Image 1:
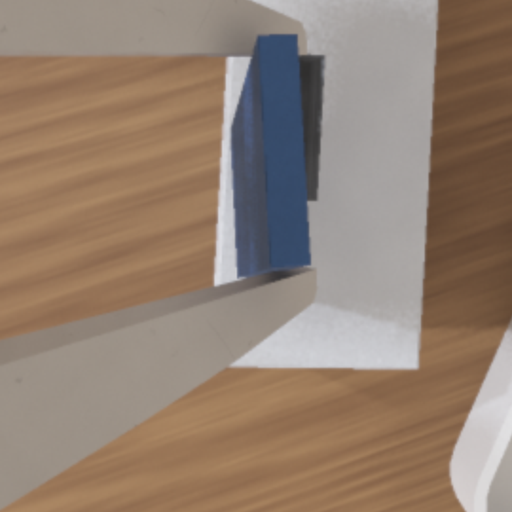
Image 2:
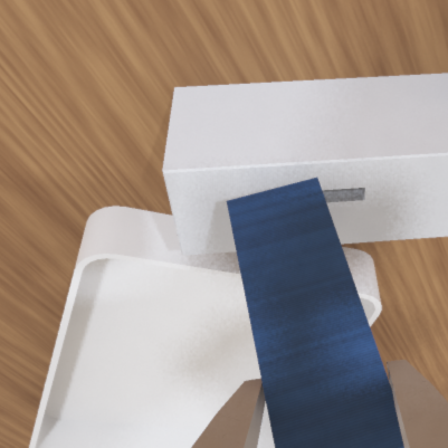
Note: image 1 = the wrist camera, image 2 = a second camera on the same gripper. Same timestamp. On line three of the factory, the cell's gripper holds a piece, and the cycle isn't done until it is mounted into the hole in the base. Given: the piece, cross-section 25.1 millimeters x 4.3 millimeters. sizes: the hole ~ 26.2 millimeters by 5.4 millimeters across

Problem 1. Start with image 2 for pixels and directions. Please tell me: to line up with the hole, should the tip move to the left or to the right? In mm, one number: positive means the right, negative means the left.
13
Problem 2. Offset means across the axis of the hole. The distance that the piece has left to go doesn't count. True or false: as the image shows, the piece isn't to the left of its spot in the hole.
False
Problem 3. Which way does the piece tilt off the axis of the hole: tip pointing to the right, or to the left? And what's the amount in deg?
Left, 10 degrees
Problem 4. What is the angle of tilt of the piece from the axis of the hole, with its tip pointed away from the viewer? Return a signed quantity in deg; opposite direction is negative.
-1
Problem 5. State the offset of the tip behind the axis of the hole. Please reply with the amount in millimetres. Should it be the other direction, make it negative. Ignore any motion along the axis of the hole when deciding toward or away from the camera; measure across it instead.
-10
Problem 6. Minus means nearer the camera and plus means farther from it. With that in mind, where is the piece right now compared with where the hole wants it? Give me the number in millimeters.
-10 mm
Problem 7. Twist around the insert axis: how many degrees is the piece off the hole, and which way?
6°, counterclockwise
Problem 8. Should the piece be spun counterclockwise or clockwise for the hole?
Clockwise
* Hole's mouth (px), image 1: [306, 127]
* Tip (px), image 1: [246, 203]
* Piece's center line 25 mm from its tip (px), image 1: [255, 189]
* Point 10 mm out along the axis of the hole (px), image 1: [311, 128]
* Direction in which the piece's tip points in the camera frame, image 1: [-0.21, 0.18, 0.96]
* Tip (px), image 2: [273, 193]
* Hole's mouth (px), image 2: [320, 196]
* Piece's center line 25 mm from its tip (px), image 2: [293, 268]
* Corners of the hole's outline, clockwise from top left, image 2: [274, 193], [365, 187], [364, 200], [275, 206]
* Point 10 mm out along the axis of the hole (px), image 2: [323, 223]
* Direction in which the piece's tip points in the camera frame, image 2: [-0.26, -0.63, 0.73]
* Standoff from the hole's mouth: 7 mm
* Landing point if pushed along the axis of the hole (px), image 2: [272, 175]
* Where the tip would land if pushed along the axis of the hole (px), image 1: [245, 199]
